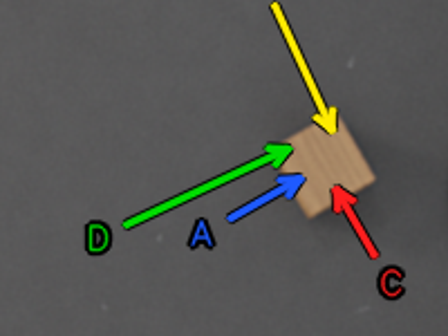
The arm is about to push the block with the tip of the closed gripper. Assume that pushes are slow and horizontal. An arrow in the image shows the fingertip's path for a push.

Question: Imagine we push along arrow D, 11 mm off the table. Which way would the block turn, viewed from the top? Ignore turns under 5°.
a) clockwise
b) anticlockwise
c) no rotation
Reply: a

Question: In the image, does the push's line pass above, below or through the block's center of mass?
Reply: Above it

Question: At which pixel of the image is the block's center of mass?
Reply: (322, 166)
